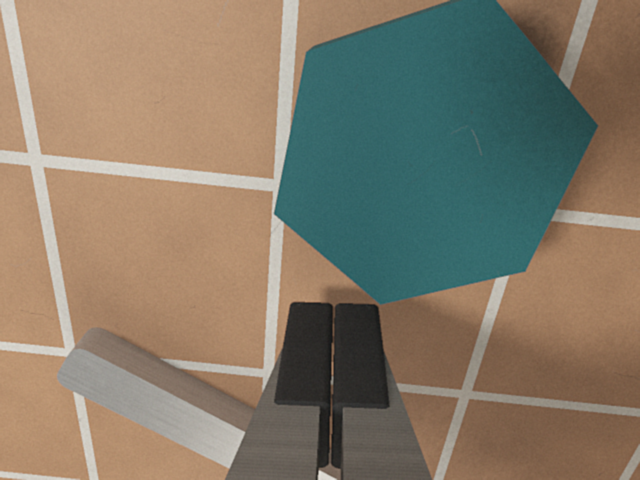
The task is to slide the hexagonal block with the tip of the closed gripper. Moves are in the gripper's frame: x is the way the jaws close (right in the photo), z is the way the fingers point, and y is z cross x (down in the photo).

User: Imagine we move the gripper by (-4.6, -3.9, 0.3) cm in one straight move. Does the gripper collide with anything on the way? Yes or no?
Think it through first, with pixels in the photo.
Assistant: Path of the gripper's tip: (333, 331) to (123, 169)
Height above the table: 1.1 cm to 0.9 cm
Nothing is in the way.
Answer: No
